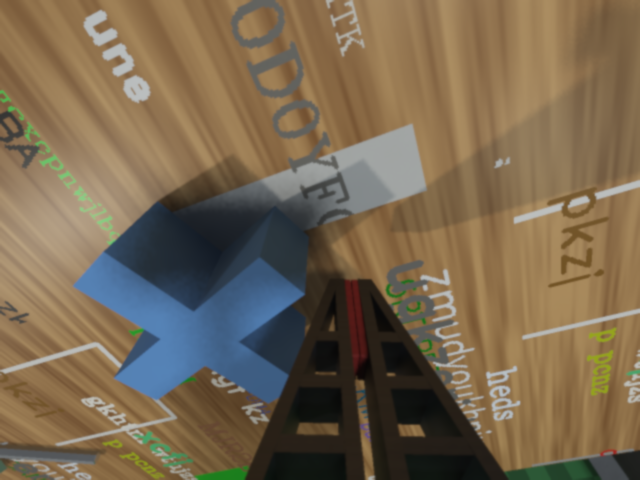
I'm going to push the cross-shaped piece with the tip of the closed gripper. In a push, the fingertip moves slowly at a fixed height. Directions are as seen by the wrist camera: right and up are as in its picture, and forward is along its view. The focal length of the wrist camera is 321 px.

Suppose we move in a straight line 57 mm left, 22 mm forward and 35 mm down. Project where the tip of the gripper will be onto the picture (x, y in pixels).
(192, 375)

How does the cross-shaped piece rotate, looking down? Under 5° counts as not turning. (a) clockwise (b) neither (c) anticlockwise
a
